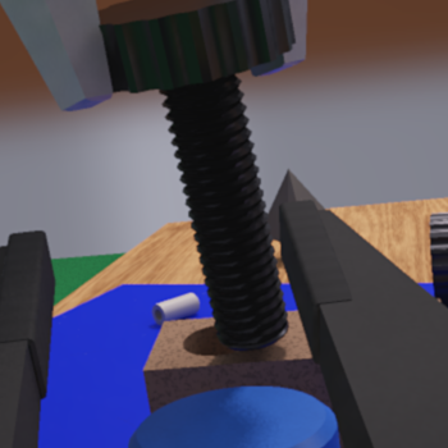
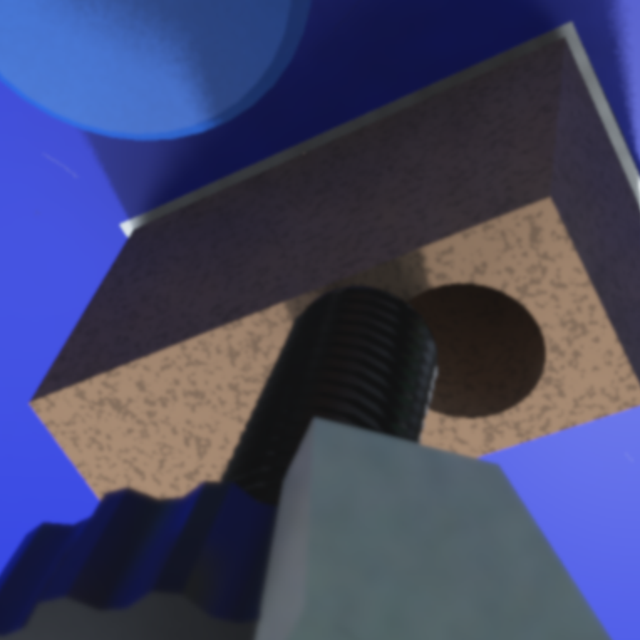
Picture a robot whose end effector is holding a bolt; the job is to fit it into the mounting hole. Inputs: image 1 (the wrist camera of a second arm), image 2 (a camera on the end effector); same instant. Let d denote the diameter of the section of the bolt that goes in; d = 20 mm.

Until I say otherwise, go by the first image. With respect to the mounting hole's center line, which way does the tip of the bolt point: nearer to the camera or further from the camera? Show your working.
If it were straight, the bolt would be seen about 66° from end-on
It's seen about 61° from end-on
Its tail end leans 66 - 61 = 5° nearer to the camera, so its tip points further from the camera
So: further
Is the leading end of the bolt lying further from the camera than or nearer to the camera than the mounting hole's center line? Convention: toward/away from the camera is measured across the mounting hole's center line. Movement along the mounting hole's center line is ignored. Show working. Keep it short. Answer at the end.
The first image: tip at [254, 332], mounting hole at [219, 339]
The second image: tip at [362, 353], mounting hole at [465, 352]
Let g be the gap along the axis, d the offset away from the first image's camera, and s the offset to the right in the first image
s ≈ 9.5 mm
In the first image it looks 0.3 mm out along the axis: 0.92 g + 0.4 d - 0.01 s = 0.3
In the second image it looks -13.0 mm across the axis (right is positive): 0.67 d - 0.74 s = -13.0
Solving: g = 4.3 mm, d = -8.9 mm
So: nearer
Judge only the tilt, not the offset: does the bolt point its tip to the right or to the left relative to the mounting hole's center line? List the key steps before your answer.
Tip at [254, 332]
50 mm back along its center line: [215, 157]
If it were straight, that would be at [229, 149]
The difference has a component of 14.9 px to the left
At about 4.04 px/mm, that's 14.9 / 4.04 = 3.7 mm
Its tail end leans asin(3.7 / 50) = 4° that way, so its tip points to the right
So: right
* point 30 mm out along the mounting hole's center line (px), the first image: [204, 237]
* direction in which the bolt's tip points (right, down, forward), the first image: [0.20, 0.90, 0.38]
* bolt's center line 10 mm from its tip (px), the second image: [351, 387]
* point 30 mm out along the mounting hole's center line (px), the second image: [441, 493]
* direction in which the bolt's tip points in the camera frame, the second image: [0.19, -0.48, 0.86]
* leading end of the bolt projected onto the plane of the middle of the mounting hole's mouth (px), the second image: [367, 335]
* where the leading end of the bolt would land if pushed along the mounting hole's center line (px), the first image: [256, 347]
